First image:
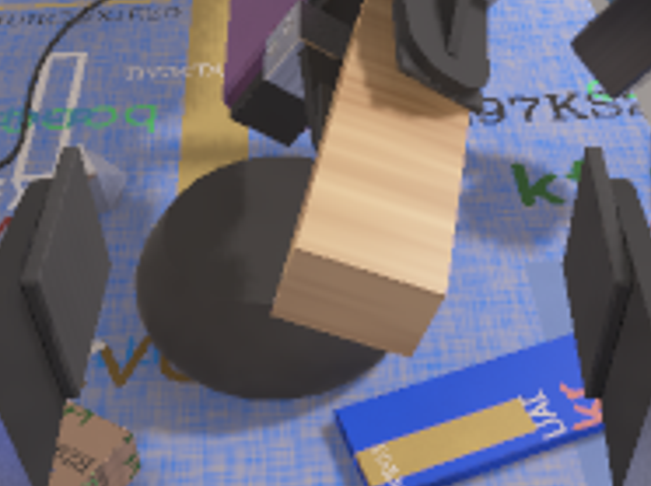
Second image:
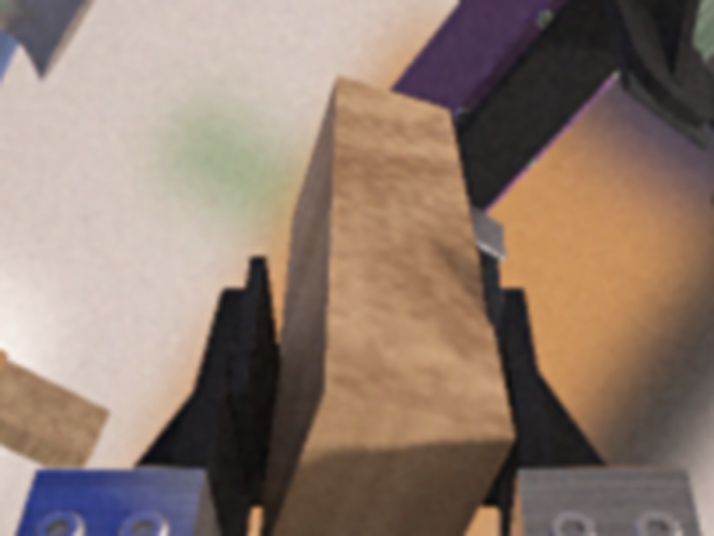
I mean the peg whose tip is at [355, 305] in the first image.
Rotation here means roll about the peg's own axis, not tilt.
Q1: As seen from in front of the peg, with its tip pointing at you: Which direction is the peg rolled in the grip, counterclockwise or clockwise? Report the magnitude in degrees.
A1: counterclockwise, 19°

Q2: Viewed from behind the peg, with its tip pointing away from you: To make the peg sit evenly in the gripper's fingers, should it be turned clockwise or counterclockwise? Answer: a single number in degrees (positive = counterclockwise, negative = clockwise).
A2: 19

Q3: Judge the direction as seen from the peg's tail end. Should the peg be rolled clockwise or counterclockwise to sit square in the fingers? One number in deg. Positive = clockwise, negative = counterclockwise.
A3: -19

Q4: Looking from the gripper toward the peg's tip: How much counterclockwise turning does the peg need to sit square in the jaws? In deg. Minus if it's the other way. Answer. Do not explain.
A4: 19
